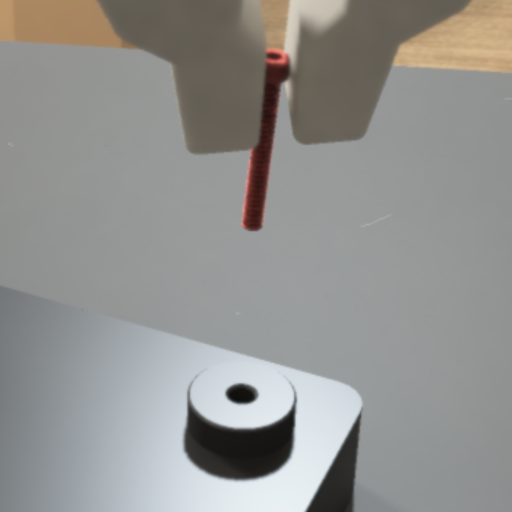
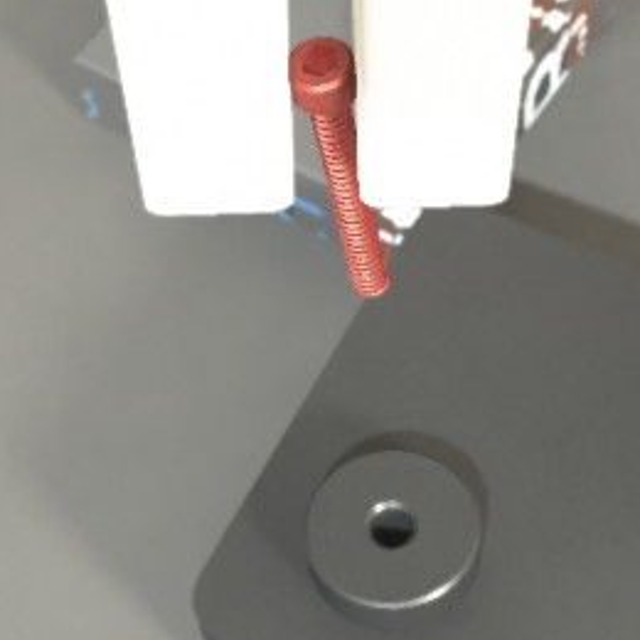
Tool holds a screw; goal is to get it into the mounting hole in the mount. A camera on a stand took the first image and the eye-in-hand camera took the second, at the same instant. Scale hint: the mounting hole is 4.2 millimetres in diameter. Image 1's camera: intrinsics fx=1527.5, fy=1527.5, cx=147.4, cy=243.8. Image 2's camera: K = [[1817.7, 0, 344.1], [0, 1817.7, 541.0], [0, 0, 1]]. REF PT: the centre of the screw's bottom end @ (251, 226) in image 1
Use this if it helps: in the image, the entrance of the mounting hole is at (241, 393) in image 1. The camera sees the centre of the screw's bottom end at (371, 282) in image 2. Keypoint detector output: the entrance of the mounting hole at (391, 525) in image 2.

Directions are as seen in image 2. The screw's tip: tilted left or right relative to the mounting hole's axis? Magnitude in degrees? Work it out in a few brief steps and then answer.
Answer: Tip at (371, 282)
20 mm back along its center line: (333, 121)
If it were straight, that would be at (354, 118)
The difference has a component of 21.4 px left
At about 14.54 px/mm, that's 21.4 / 14.54 = 1.5 mm
Its top leans asin(1.5 / 20) = 4° that way, so its tip points right
Final answer: right, 4°
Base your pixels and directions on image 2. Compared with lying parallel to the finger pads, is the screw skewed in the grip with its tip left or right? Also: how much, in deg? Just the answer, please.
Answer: right, 8°
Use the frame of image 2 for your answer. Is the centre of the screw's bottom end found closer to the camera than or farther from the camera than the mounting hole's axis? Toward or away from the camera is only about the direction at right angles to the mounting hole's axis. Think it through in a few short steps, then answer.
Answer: Image 2: tip at (371, 282), mounting hole at (391, 525)
Image 1: tip at (251, 226), mounting hole at (241, 393)
Let g be the gap along the axis, d the offset away from image 2's camera, and s the offset to the right in image 2
s ≈ 0.5 mm
In image 2 it looks 19.2 mm out along the axis: 0.45 g + 0.9 d = 19.2
In image 1 it looks 23.2 mm out along the axis: 0.77 g - 0.62 d - 0.13 s = 23.2
Solving: g = 33.8 mm, d = 4.4 mm
Final answer: farther
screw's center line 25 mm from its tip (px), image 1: (272, 64)
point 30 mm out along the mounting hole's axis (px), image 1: (248, 230)
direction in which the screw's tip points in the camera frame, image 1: [-0.07, 0.83, 0.55]
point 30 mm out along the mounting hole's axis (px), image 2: (373, 357)
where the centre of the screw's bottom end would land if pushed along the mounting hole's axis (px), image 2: (392, 482)
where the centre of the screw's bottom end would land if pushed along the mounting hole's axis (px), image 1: (244, 413)
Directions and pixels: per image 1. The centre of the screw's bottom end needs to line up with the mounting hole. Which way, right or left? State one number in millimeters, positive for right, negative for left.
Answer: -0.5
